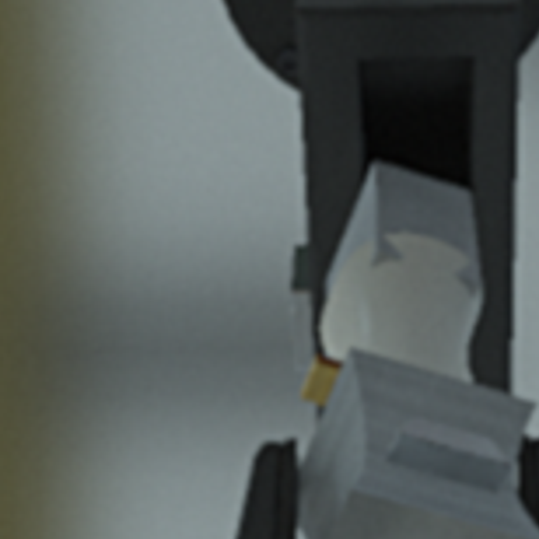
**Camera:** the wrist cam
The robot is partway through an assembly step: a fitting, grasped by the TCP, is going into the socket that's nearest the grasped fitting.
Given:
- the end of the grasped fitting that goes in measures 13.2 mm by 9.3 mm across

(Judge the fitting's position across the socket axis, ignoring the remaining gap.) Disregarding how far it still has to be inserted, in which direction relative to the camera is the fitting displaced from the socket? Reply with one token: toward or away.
away

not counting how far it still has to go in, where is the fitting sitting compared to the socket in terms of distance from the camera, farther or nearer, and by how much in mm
farther, 2 mm

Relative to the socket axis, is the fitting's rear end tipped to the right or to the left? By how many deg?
right, 1 degree

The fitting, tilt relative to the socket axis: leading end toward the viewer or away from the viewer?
away

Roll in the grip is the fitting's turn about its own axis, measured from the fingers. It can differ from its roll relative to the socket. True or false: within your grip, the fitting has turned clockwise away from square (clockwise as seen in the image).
True

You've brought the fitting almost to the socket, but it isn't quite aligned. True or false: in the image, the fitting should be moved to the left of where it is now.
False

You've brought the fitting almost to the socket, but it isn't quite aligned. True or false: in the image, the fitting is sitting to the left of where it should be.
True

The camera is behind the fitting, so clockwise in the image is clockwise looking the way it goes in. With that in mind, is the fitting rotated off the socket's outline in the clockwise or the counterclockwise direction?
It's rotated off in the clockwise direction.

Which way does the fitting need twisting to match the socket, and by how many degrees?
Counterclockwise, 21°

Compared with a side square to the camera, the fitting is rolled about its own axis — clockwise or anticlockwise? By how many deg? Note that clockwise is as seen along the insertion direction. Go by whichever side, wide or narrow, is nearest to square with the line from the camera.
clockwise, 23 degrees
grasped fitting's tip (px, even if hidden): (397, 233)
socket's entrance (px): (417, 129)
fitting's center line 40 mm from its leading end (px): (409, 487)
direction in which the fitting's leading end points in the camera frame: [-0.01, -0.55, 0.84]
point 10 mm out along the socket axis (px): (418, 177)
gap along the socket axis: 16 mm
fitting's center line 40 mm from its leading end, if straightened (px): (400, 501)
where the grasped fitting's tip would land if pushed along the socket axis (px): (396, 152)
